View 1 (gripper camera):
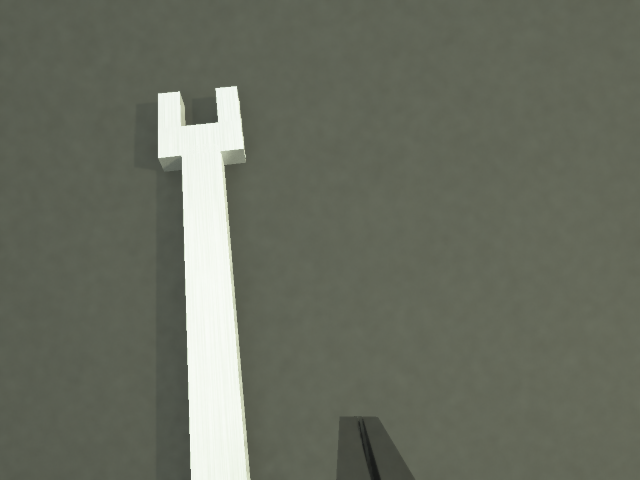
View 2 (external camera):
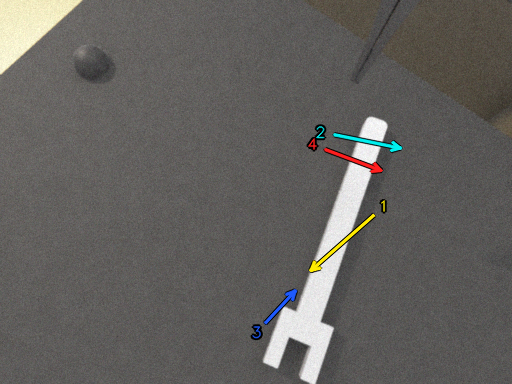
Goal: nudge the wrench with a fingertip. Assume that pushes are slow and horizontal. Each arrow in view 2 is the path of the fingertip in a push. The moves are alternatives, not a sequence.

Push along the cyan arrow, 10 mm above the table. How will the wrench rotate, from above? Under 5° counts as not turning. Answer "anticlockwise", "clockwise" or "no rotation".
clockwise

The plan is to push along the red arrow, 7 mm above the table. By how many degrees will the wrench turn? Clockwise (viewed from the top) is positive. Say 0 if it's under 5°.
13

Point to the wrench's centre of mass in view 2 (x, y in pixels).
(331, 247)
